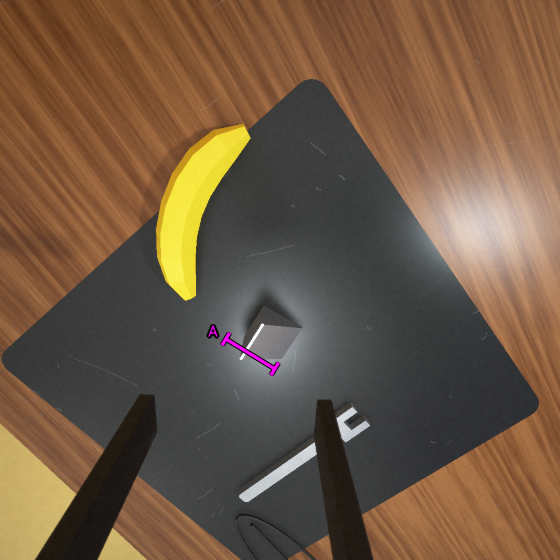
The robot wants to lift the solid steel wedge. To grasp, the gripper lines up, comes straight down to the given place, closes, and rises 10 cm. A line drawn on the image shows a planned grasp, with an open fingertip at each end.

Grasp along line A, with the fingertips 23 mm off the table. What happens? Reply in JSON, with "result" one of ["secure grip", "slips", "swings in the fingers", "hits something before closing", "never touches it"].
{"result": "swings in the fingers"}
